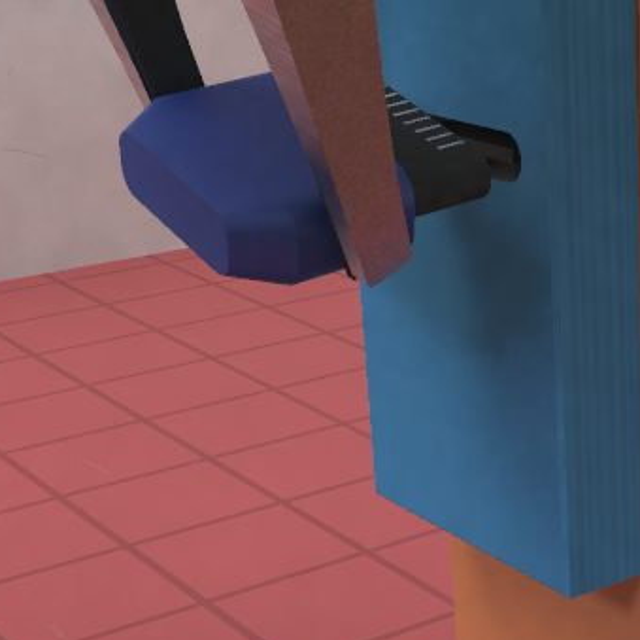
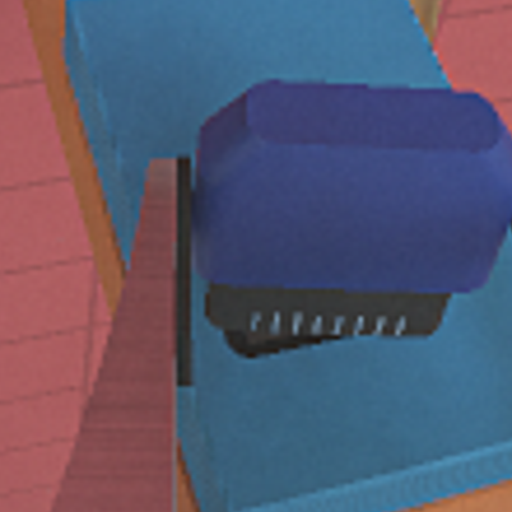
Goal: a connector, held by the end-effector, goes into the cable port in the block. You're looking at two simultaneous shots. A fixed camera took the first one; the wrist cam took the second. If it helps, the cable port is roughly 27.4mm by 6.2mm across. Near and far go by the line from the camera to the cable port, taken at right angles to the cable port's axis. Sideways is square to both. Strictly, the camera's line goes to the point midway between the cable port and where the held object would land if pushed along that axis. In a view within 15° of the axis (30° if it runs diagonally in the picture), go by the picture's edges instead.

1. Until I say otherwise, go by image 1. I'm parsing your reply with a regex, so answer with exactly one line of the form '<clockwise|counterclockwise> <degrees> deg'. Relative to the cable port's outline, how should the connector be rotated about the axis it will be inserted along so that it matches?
counterclockwise 17 deg
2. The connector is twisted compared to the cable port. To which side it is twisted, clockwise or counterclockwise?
Clockwise
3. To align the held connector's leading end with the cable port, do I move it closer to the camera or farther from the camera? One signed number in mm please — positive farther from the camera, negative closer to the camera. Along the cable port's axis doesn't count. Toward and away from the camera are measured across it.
4.2
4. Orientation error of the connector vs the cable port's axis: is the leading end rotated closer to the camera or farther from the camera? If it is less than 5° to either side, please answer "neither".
neither
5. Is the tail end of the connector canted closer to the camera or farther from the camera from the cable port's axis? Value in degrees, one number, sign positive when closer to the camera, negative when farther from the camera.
-1
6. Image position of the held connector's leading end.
(426, 134)
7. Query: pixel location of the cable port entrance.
(457, 145)
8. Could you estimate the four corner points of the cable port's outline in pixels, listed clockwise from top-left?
(398, 106), (519, 134), (521, 186), (402, 154)
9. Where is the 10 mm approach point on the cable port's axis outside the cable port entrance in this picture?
(388, 155)
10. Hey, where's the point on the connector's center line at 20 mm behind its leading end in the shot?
(279, 173)
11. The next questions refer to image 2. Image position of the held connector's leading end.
(323, 314)
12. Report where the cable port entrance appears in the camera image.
(334, 316)
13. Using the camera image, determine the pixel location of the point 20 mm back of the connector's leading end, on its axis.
(352, 203)
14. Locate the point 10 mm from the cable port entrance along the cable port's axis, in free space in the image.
(352, 273)
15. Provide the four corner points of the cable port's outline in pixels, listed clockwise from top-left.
(218, 316), (428, 271), (446, 314), (234, 362)
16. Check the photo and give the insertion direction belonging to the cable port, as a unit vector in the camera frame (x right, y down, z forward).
[-0.10, 0.61, 0.78]
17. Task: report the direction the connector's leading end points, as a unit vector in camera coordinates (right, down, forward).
[-0.07, 0.68, 0.73]
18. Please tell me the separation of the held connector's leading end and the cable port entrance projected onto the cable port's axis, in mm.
6.7
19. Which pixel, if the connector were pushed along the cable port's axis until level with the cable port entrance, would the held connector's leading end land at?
(312, 342)
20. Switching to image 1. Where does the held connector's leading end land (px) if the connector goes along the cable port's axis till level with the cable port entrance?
(473, 127)
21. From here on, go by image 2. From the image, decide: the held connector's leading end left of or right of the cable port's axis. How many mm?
1.3 mm left
